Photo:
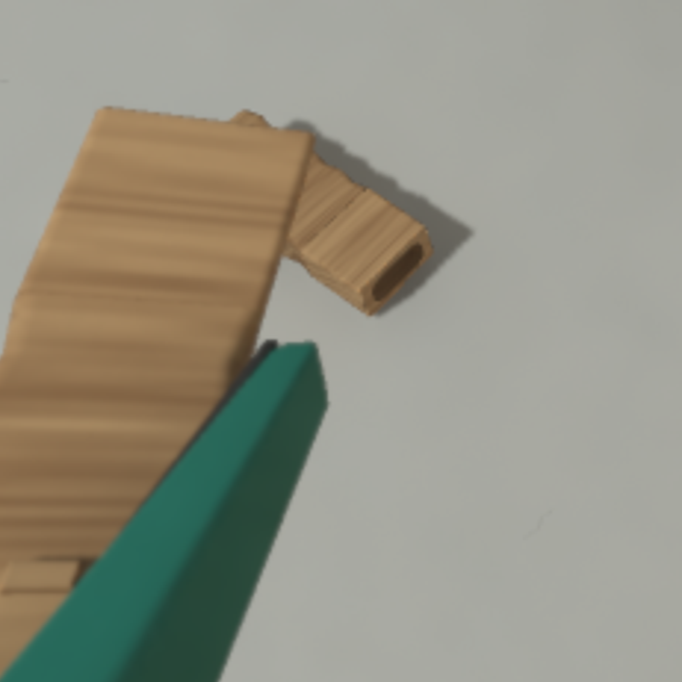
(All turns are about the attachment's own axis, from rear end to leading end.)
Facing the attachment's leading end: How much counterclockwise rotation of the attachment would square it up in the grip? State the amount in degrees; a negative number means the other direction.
-28
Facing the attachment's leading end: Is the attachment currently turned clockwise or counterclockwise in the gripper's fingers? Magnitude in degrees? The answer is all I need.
28 deg counterclockwise
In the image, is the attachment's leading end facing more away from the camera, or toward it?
Away
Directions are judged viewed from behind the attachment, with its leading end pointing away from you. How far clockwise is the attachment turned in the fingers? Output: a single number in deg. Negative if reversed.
28
